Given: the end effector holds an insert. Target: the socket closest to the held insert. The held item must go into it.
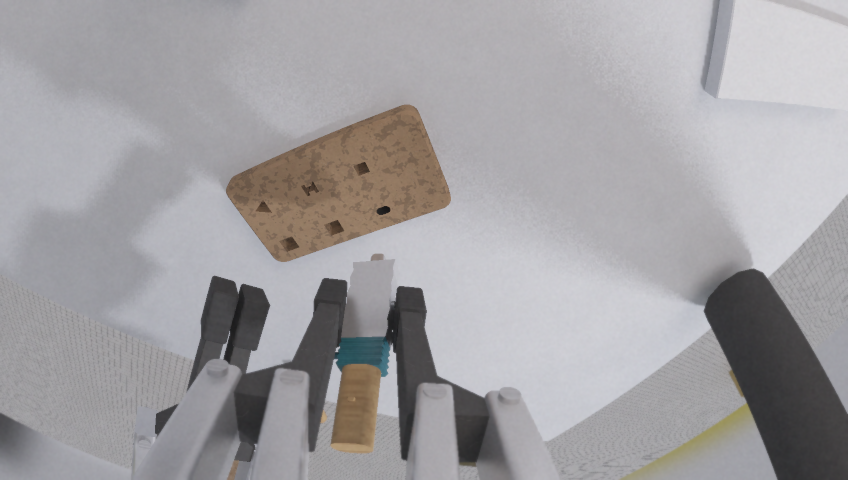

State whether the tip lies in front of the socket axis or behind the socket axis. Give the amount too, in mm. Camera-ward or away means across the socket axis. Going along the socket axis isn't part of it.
0.4 mm behind
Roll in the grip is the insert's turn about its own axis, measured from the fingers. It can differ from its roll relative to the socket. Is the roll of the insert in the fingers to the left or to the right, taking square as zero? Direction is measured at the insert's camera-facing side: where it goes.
left
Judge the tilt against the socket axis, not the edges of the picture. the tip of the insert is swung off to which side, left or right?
right
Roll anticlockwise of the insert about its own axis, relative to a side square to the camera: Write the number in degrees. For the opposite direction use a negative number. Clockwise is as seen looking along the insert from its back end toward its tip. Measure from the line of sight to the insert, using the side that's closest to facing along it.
19
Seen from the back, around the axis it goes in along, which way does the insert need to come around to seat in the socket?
Counterclockwise
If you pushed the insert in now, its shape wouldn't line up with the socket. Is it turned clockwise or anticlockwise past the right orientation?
It's turned clockwise past it.
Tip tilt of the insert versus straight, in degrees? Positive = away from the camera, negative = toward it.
-5°
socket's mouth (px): (383, 210)
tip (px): (378, 256)
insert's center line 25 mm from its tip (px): (369, 313)
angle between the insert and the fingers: 30°
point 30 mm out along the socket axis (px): (384, 261)
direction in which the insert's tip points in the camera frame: [0.04, -0.71, 0.70]
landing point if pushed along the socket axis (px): (378, 211)
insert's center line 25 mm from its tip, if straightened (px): (378, 309)
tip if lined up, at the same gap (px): (384, 255)
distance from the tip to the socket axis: 2.0 mm
